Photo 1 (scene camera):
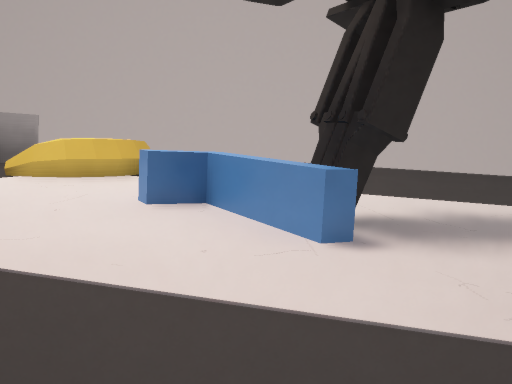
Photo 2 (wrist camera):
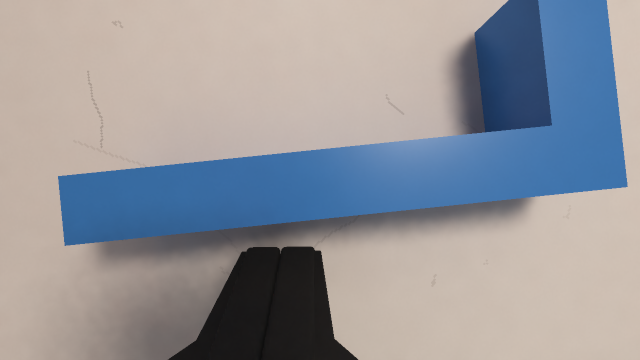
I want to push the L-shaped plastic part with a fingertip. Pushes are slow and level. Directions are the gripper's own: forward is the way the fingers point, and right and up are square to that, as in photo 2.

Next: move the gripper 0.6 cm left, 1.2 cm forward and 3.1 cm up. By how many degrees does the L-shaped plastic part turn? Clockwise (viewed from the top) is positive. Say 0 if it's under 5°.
21
